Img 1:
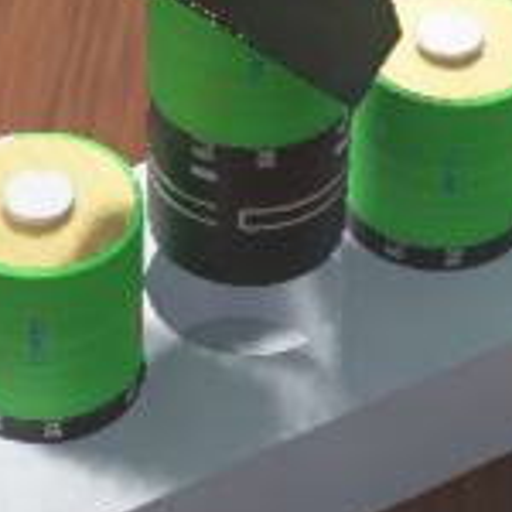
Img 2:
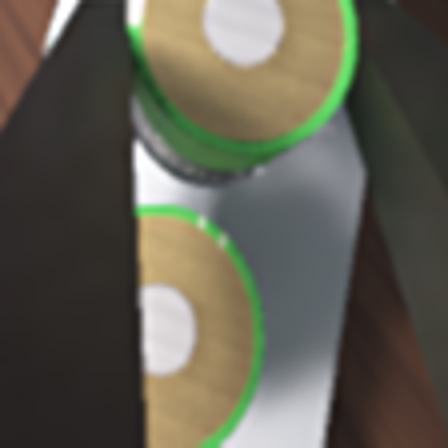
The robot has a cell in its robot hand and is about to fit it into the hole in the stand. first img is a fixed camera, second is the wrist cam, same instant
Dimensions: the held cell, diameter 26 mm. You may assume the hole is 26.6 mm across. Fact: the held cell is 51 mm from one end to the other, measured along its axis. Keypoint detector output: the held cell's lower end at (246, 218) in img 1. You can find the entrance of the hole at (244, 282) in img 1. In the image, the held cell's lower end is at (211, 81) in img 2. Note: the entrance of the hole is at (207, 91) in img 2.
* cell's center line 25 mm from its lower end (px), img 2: (225, 56)
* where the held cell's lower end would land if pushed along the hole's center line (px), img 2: (206, 91)
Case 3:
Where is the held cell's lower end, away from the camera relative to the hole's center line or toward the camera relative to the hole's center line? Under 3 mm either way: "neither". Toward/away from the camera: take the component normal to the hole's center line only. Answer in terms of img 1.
neither
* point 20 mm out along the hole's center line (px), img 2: (216, 73)
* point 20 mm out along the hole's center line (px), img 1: (248, 173)
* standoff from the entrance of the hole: 11.8 mm
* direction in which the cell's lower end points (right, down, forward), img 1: [0.02, 0.76, 0.64]
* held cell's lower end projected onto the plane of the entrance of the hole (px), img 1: (243, 282)
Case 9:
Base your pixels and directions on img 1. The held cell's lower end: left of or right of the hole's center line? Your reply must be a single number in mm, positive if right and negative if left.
-0.1
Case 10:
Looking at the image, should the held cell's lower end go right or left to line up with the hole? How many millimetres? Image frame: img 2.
0.1 mm right
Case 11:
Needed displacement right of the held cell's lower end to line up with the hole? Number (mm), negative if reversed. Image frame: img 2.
0.1
